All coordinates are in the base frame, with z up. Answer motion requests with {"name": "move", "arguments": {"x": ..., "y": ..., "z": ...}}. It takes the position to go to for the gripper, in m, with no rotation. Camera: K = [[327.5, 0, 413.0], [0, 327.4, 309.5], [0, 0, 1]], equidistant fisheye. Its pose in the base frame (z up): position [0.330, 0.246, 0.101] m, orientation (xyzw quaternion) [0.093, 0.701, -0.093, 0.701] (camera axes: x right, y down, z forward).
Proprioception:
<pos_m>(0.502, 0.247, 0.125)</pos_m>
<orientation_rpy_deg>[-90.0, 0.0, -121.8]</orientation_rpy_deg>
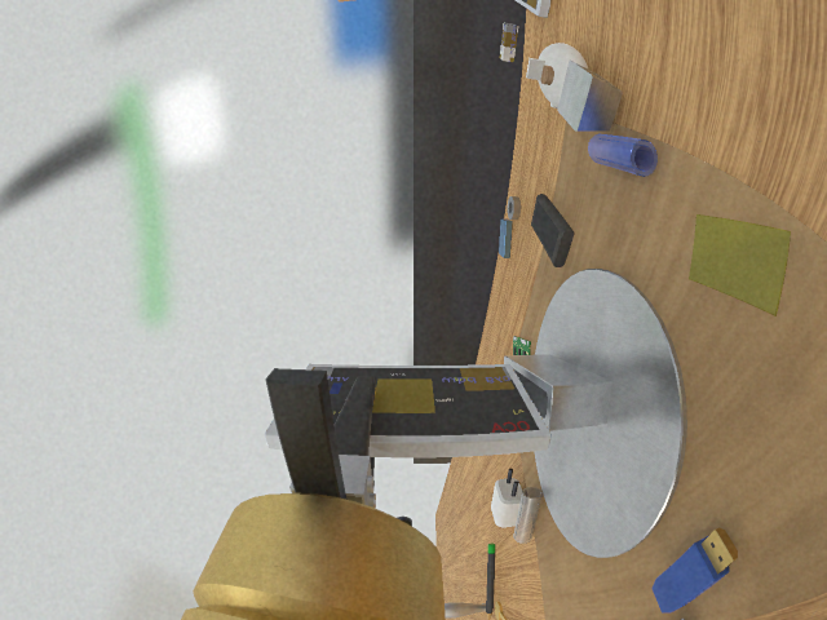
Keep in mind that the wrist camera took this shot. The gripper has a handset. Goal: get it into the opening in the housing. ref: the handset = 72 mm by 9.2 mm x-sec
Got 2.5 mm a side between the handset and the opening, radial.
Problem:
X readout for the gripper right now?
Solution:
0.502
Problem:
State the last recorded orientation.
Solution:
[-90.0, 0.0, -121.8]
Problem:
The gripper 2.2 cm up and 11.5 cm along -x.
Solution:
{"name": "move", "arguments": {"x": 0.387, "y": 0.247, "z": 0.147}}
